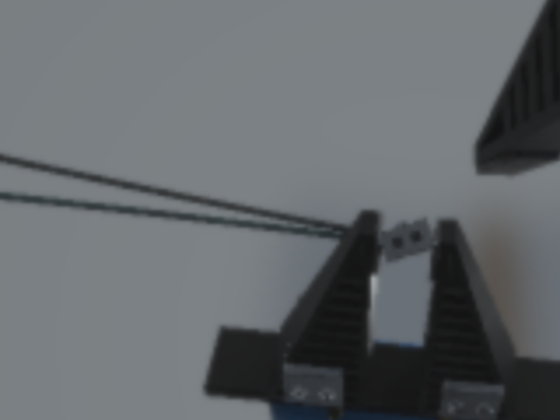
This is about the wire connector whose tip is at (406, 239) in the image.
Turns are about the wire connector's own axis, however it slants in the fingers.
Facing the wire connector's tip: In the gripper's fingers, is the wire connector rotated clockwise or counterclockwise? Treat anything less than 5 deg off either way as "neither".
Counterclockwise

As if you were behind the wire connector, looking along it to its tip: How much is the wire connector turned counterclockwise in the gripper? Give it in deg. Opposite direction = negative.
-24

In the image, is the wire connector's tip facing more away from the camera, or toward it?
Toward
